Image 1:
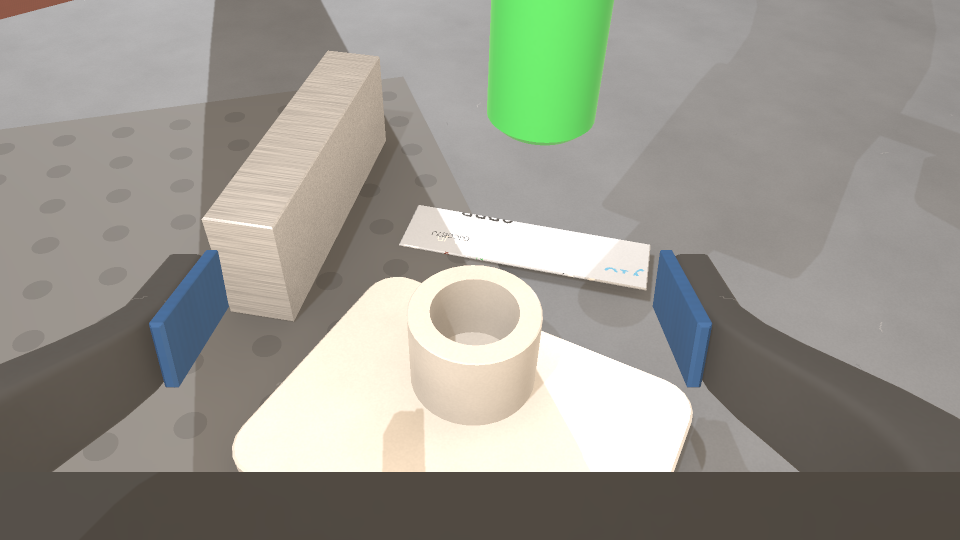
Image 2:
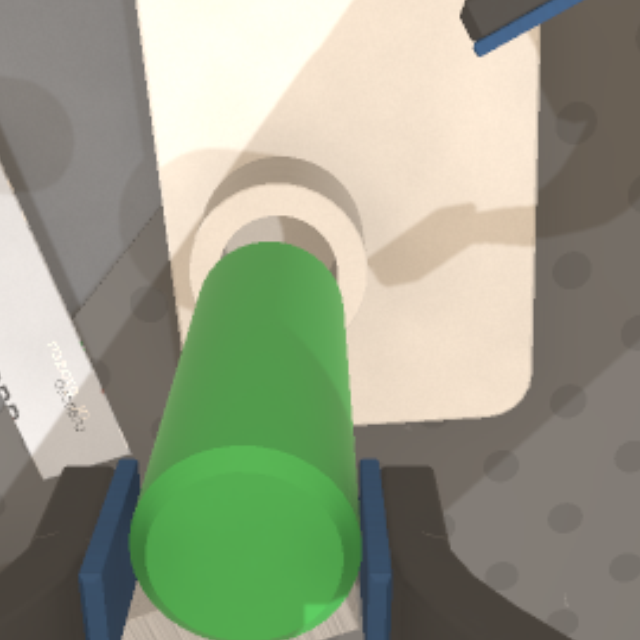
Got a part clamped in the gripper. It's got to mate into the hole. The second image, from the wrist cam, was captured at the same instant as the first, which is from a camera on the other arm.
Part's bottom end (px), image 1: (540, 120)
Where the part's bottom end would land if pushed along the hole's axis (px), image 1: (518, 334)
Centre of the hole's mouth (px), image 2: (278, 275)
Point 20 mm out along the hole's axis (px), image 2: (275, 303)
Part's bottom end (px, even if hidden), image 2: (271, 310)
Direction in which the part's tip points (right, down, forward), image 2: [0.00, -0.47, 0.88]
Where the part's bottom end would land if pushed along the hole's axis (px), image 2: (282, 205)
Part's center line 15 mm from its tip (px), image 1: (546, 54)
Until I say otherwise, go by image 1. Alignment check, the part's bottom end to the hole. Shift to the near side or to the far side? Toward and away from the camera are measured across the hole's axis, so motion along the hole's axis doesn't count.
Far side
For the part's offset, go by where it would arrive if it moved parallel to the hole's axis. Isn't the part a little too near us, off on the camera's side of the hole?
Yes
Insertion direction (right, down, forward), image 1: [-0.03, 0.72, 0.69]
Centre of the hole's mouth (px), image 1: (474, 310)
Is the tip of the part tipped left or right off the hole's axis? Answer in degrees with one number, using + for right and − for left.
0.0
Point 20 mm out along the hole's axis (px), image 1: (476, 260)
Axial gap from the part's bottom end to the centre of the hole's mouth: 70 mm
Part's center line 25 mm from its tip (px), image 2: (264, 368)
